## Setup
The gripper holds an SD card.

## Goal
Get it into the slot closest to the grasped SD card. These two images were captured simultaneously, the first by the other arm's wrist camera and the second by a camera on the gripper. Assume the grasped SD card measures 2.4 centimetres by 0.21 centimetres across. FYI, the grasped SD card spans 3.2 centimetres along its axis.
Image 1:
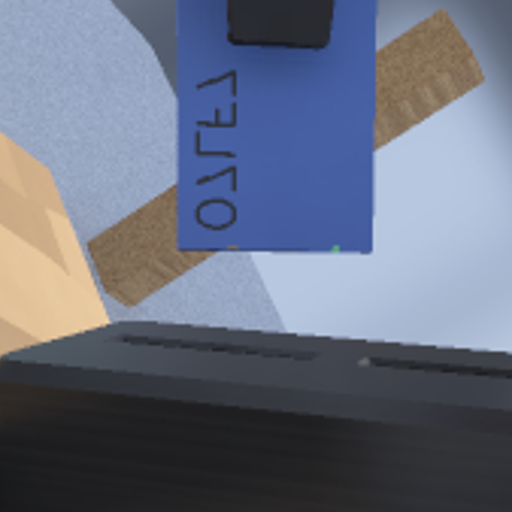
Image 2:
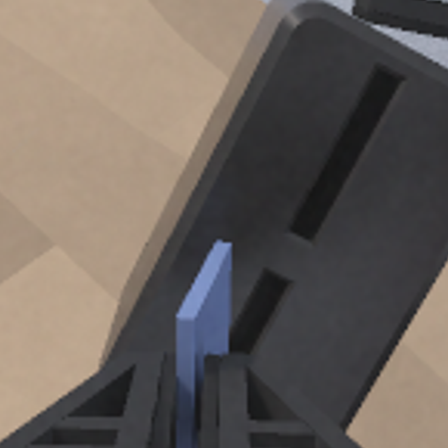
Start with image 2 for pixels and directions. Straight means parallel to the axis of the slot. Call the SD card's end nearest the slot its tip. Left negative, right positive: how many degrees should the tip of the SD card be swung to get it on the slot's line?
-7°
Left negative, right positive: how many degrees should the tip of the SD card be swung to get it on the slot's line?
-7°
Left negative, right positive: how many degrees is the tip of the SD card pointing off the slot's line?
7°
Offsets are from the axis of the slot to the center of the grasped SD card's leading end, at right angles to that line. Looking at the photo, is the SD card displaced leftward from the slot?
Yes
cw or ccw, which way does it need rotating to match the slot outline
cw
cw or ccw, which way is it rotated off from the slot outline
ccw
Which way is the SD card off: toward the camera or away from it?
Toward the camera, 8 mm.
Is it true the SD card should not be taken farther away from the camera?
No
